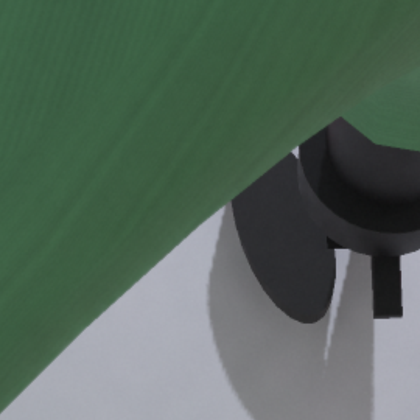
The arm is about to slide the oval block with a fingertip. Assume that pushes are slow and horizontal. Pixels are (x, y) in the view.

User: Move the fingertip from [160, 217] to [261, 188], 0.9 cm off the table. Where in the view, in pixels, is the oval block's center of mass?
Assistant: [281, 227]

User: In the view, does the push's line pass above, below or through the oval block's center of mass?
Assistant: Above it

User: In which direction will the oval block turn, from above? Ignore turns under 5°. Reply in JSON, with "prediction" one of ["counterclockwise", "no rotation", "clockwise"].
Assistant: {"prediction": "clockwise"}
